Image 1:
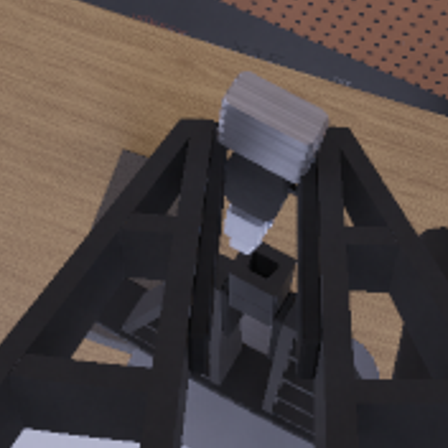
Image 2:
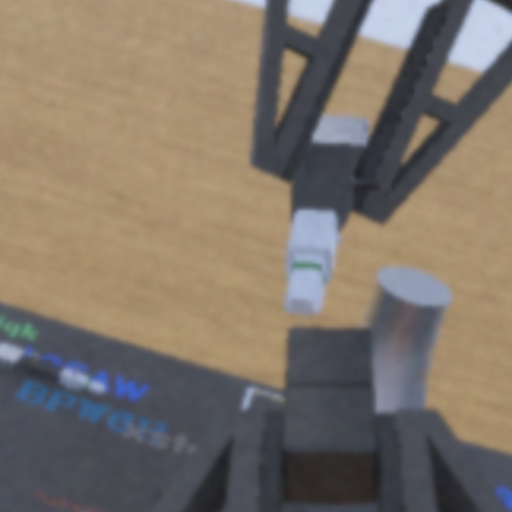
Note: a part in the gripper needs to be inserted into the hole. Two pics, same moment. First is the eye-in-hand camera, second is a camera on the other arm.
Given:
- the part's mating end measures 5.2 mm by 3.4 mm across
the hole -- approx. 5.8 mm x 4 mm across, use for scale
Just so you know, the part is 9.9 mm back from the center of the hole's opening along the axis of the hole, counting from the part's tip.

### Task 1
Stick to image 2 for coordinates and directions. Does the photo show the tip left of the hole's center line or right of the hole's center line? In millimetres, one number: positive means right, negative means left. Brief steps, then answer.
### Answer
Tip at (301, 306), hole at (329, 355)
Gap along the axis ≈ 9.9 mm
Pushed straight in, it lands at (300, 347)
Its miss has a component of 28.9 px left
Scale that way ≈ 7.71 px/mm
Offset = 28.9 / 7.71 = 3.7 mm
So: -3.7
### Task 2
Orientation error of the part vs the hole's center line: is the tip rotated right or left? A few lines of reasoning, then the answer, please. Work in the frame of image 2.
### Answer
Tip at (301, 306)
50 mm back along its center line: (329, 150)
If it were straight, that would be at (305, 155)
The difference has a component of 23.8 px right
At about 5.62 px/mm, that's 23.8 / 5.62 = 4.2 mm
Its tail end leans asin(4.2 / 50) = 5° that way, so its tip points left
So: left
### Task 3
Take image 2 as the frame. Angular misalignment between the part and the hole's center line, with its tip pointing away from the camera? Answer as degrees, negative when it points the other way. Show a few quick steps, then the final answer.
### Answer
Tip at (301, 306)
50 mm back along its center line: (329, 150)
If it were straight, that would be at (305, 155)
The difference has a component of 5.6 px closer to the camera
At about 5.15 px/mm, that's 5.6 / 5.15 = 1.1 mm
Its tail end leans asin(1.1 / 50) = 1° that way, so its tip points farther from the camera
So: 1
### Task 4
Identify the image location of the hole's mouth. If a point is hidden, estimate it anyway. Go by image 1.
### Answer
(262, 265)
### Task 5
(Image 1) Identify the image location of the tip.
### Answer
(242, 245)
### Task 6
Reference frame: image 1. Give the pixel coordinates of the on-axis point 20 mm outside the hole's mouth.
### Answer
(265, 229)
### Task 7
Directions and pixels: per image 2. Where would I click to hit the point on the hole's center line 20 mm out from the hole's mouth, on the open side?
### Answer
(328, 276)
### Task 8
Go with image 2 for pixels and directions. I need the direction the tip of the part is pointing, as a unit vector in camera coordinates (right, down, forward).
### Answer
[-0.09, 0.50, -0.86]
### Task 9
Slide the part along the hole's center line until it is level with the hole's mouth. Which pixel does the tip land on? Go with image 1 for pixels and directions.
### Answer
(242, 262)
